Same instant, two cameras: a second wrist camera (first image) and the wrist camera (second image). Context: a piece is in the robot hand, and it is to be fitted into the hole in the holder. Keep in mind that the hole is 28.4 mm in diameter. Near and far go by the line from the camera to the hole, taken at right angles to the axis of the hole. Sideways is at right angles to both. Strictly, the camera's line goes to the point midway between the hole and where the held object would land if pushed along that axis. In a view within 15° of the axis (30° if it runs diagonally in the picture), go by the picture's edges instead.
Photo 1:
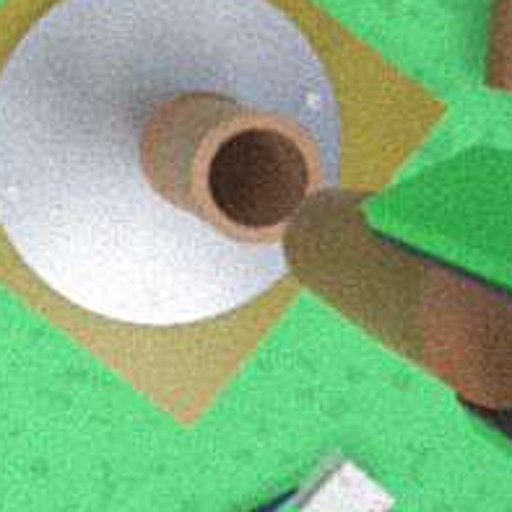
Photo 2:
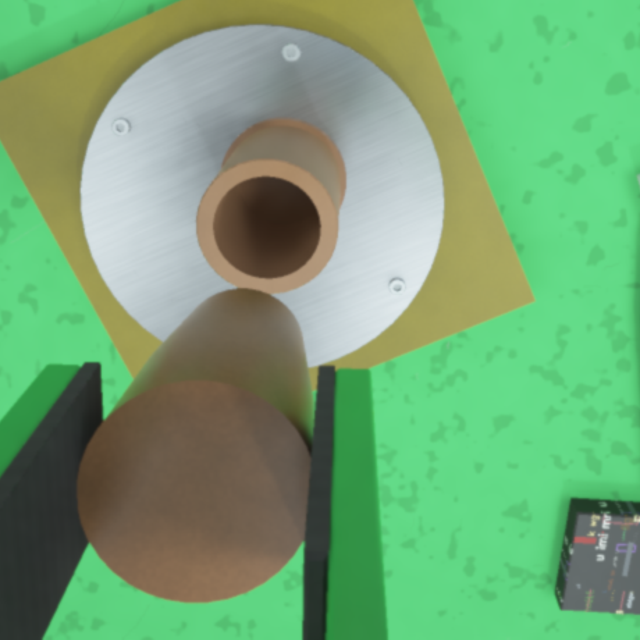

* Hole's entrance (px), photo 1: (258, 178)
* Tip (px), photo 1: (334, 241)
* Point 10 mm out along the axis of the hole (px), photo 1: (273, 185)
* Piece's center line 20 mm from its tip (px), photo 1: (399, 267)
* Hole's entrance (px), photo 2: (267, 228)
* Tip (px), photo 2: (242, 348)
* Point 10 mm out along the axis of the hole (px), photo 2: (262, 241)
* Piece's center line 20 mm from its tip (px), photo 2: (226, 398)
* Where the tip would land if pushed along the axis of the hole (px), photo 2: (271, 249)
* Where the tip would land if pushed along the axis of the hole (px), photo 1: (241, 191)
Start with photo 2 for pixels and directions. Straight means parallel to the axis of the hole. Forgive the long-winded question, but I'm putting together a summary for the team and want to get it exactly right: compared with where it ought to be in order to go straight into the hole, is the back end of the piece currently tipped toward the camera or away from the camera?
Toward
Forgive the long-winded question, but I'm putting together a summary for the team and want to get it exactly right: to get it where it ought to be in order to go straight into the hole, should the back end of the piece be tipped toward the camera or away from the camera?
Away
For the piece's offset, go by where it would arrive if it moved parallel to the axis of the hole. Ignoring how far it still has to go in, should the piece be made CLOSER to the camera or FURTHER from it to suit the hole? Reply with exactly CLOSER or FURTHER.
CLOSER
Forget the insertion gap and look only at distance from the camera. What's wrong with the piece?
Too far from the camera.
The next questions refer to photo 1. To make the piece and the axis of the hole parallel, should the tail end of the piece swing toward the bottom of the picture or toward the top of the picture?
Down
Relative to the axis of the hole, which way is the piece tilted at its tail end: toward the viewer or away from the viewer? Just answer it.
Away
